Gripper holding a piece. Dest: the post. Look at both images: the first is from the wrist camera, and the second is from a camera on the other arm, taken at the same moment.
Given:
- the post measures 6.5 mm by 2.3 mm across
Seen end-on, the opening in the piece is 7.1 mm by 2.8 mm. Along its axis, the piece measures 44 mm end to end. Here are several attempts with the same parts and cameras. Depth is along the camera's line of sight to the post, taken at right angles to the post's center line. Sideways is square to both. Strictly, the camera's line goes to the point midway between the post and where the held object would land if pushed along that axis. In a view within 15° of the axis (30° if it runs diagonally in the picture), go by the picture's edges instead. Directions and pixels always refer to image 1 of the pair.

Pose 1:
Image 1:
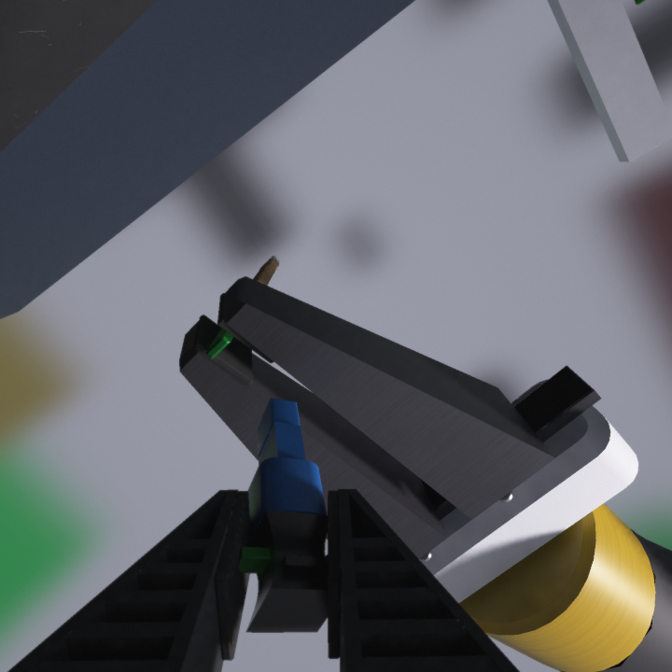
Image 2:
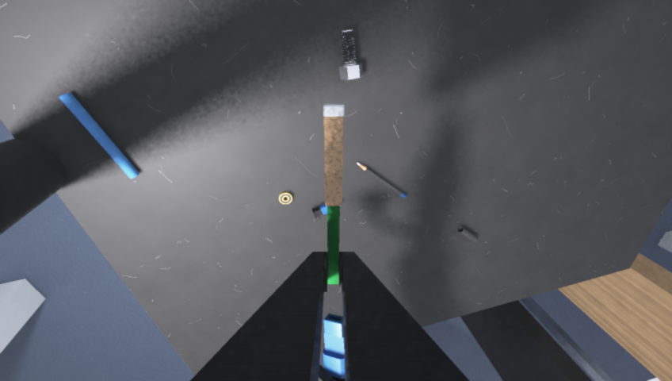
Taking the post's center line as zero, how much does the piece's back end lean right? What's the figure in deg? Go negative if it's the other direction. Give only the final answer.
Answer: +14
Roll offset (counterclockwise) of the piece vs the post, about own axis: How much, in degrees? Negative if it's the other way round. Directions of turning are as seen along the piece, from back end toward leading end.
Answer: +26
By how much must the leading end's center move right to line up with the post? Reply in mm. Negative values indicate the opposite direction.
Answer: -18.6
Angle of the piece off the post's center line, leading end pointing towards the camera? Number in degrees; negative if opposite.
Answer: +10
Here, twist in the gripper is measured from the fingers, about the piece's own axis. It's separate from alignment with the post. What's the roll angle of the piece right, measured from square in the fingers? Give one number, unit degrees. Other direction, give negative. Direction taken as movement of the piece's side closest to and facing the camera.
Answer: +21
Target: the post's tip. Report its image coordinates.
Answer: [216, 348]
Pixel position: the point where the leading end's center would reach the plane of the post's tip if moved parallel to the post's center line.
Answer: [278, 406]

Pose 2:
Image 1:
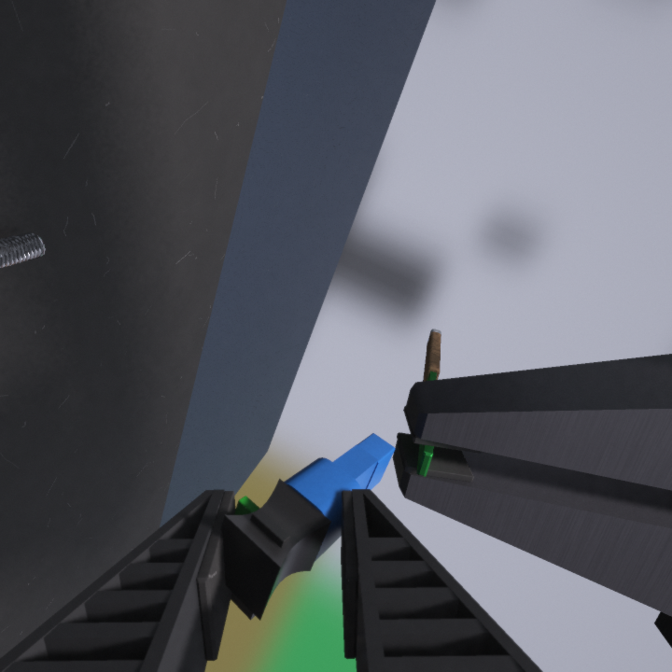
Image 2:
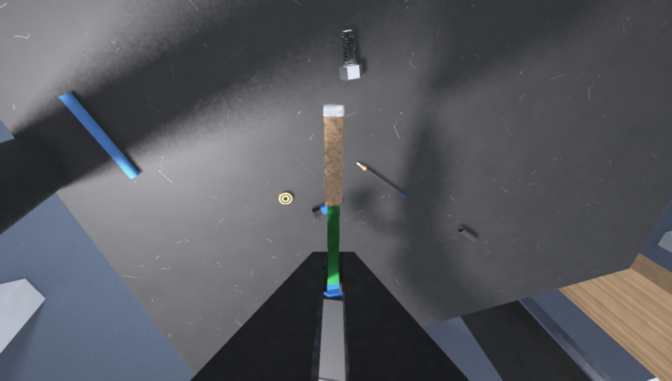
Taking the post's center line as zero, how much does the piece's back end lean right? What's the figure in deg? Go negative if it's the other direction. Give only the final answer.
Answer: -21
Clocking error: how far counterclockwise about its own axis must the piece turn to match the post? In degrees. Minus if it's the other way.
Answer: +8
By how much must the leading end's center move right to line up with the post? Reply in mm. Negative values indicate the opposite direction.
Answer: +11.3
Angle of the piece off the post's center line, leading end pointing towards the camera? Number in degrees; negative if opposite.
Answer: -1
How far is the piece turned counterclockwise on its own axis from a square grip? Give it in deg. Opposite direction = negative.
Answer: -21
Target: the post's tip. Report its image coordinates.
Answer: [424, 465]
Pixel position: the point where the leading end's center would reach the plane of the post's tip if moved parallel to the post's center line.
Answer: [378, 452]
